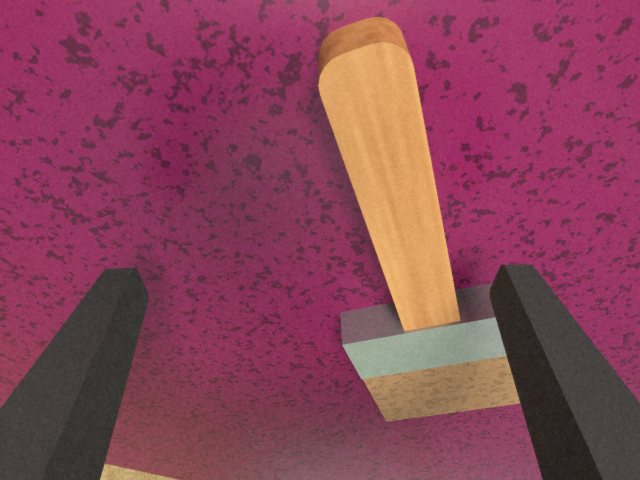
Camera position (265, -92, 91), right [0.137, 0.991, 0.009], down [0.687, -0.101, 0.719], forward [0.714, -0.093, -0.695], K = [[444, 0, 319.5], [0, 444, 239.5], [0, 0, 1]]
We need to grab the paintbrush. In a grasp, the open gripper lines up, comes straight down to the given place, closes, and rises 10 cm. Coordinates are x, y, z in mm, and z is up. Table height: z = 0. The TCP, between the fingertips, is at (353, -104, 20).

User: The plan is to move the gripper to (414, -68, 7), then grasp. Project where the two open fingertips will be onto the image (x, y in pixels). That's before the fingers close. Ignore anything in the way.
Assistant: (317, 349) and (562, 347)

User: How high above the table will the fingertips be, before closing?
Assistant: 7 mm

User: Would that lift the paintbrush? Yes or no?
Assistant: Yes

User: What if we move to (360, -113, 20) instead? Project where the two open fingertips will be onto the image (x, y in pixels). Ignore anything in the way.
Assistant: (121, 301) and (455, 298)
